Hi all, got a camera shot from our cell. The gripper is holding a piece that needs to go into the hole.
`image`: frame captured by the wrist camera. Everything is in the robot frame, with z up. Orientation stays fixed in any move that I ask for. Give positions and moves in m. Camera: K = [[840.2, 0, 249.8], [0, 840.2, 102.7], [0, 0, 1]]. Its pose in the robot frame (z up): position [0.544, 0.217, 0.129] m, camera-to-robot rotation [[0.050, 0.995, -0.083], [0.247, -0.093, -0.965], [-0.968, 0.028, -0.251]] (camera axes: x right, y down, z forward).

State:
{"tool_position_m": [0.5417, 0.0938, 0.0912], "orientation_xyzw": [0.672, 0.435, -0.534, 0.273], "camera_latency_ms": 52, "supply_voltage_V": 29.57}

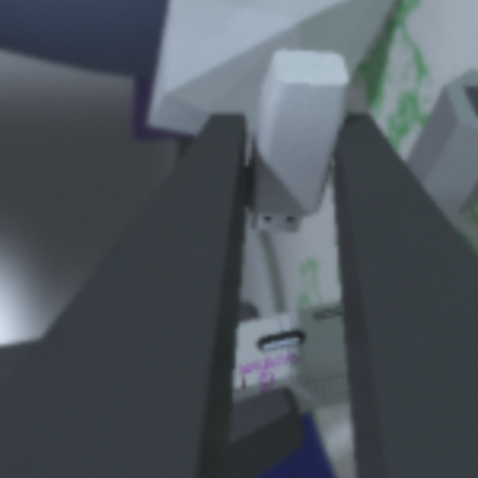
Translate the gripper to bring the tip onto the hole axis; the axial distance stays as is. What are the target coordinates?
[0.5446, 0.0965, 0.0915]
